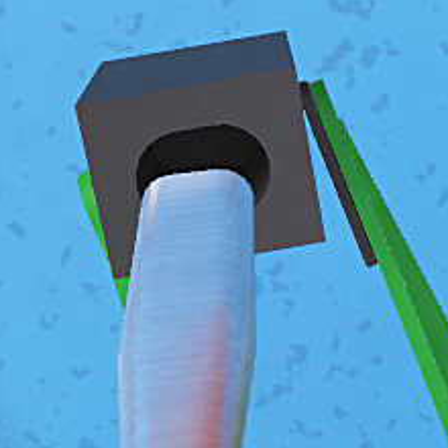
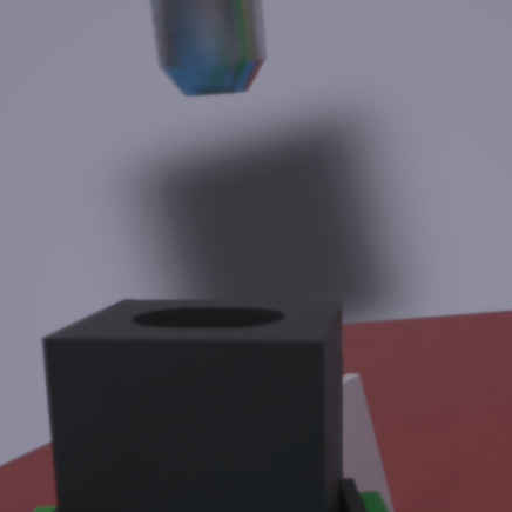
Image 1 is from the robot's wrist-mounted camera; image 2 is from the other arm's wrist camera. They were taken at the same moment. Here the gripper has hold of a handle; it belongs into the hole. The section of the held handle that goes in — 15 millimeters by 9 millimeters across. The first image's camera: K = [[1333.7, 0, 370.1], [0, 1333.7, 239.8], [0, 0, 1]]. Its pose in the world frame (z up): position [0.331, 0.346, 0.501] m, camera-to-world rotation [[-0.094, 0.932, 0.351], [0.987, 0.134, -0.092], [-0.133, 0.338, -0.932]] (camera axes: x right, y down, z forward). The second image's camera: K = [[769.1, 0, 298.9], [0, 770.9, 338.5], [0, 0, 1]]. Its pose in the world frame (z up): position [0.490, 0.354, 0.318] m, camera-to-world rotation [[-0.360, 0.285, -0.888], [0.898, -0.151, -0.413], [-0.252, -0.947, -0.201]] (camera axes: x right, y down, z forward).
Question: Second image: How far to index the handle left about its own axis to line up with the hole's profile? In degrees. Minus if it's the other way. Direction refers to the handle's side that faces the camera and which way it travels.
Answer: -2.7
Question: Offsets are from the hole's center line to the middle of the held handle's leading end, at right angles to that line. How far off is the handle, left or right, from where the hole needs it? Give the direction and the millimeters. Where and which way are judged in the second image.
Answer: 2 mm right
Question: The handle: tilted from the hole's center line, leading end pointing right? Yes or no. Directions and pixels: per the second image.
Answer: yes
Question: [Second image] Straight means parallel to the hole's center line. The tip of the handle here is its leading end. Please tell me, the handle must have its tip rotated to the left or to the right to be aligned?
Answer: To the left.
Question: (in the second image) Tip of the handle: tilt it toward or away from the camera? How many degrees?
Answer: Toward, 9.5°
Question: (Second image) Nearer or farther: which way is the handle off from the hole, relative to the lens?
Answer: Farther
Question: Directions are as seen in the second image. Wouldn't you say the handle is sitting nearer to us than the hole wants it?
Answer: No
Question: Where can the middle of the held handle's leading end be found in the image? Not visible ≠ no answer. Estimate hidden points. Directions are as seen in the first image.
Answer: [198, 190]
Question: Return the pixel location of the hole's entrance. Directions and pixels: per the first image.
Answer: [203, 175]
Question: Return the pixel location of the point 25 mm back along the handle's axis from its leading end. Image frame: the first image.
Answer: [193, 276]
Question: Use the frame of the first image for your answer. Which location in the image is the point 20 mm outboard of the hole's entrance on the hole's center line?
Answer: [200, 207]
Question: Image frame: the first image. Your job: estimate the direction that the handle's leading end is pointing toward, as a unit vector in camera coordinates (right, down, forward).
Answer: [-0.09, -0.45, 0.89]
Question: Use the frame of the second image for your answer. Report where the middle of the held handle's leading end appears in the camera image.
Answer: [215, 93]
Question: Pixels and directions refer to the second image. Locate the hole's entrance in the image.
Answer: [208, 317]
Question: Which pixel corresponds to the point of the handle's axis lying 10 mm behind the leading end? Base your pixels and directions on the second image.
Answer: [207, 13]
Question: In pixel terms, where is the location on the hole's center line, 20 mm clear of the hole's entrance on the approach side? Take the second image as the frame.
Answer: [202, 169]
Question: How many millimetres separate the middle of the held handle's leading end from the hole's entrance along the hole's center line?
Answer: 30 mm
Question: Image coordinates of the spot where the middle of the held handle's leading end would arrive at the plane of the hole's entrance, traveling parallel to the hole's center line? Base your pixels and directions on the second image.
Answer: [224, 310]
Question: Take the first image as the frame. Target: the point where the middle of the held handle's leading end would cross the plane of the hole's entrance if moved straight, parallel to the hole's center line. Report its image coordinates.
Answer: [203, 143]
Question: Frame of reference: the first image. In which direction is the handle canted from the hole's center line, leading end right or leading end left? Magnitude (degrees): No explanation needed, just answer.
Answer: 0.4° right
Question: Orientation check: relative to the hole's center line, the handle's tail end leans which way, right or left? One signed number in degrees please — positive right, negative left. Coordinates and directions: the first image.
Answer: -0.4
